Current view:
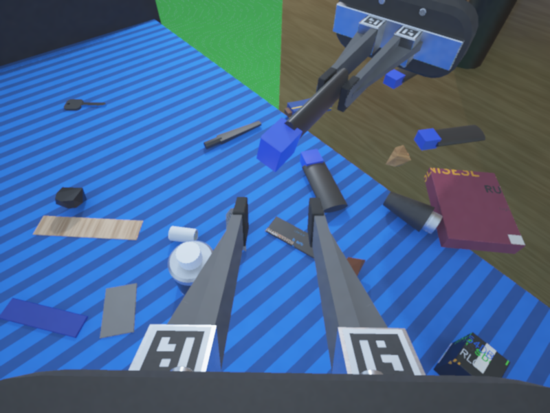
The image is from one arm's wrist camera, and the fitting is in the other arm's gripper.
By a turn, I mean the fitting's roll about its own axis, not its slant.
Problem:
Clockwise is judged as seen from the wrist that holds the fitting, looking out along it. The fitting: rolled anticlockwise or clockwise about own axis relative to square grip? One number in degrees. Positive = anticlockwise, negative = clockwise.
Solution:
13
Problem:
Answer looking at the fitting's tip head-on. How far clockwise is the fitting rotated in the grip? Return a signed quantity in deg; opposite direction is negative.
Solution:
13
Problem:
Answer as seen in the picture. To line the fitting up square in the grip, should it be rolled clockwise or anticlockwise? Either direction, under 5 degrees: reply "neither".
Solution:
Anticlockwise
